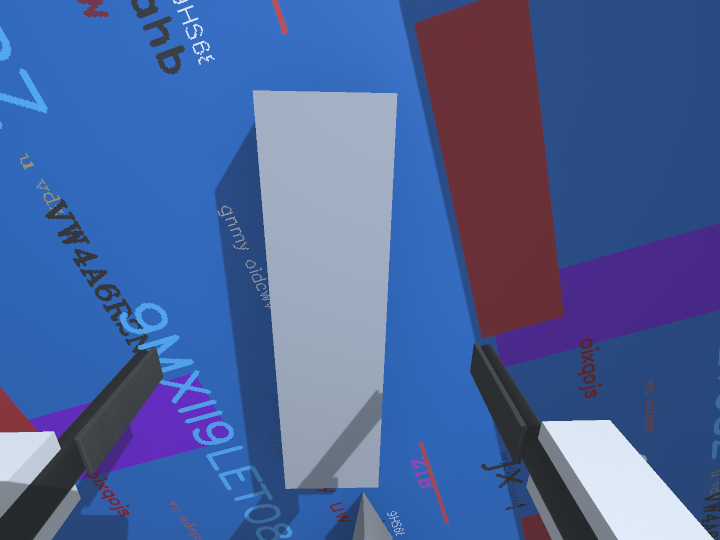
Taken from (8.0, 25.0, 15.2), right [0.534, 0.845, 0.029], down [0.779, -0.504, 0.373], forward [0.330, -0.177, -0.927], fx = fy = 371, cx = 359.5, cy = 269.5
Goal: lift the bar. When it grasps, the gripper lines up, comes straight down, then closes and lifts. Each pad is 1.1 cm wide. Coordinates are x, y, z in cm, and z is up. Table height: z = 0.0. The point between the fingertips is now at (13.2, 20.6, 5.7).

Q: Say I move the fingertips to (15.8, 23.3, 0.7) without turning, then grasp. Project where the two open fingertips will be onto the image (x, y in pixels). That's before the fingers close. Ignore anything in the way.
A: (301, 305) and (516, 302)

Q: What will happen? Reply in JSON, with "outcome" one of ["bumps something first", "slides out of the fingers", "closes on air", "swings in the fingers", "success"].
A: {"outcome": "bumps something first"}

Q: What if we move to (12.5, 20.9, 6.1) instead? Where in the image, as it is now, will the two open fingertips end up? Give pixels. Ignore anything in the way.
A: (143, 346) and (474, 341)

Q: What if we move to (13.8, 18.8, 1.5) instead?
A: (185, 330) and (410, 327)

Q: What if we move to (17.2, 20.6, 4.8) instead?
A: (250, 422) and (510, 417)

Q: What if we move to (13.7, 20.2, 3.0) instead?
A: (195, 332) and (446, 329)
